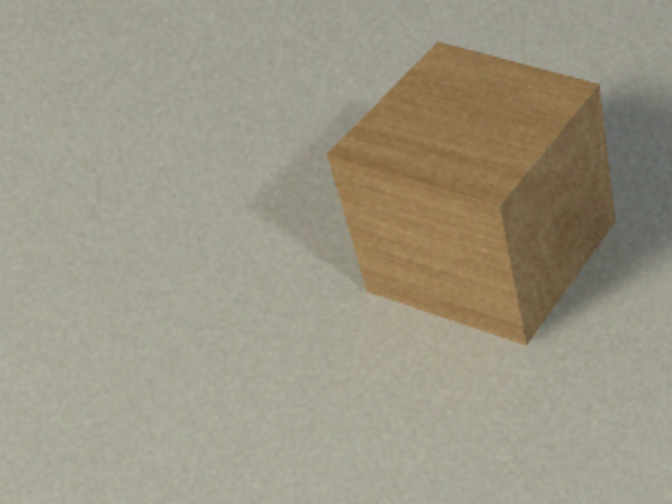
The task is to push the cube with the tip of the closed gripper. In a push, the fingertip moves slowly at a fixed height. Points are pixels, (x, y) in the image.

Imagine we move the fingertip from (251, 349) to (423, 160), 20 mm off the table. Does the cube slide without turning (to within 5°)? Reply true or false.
false
